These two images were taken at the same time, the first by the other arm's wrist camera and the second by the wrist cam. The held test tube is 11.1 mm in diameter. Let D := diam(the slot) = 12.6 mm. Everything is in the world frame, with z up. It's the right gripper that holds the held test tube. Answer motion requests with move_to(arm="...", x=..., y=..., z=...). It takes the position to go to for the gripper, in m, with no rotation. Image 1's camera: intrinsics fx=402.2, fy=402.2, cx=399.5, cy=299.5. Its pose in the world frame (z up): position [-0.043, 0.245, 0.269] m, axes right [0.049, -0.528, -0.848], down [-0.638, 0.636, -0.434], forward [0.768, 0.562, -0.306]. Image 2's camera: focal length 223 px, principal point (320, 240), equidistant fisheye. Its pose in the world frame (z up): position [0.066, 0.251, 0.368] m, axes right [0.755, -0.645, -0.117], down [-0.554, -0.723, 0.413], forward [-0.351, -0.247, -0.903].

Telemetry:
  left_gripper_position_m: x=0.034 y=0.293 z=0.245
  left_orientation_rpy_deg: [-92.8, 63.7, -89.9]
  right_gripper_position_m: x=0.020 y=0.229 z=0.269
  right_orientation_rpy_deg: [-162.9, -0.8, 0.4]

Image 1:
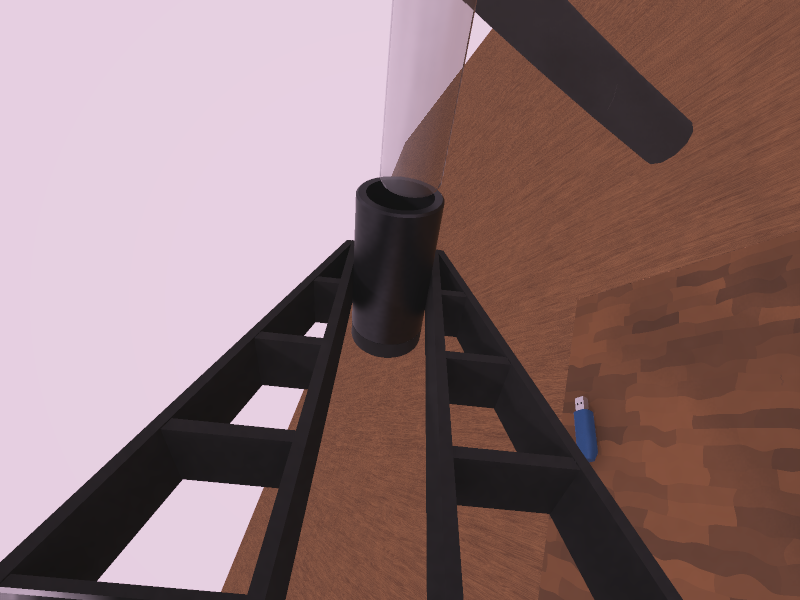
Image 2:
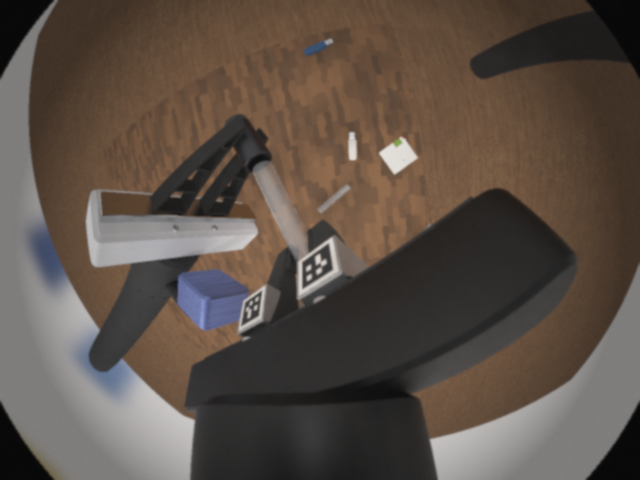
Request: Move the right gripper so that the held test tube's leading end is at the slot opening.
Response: move_to(arm="right", x=0.020, y=0.232, z=0.269)
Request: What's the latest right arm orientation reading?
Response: [-162.9, -0.8, 0.4]
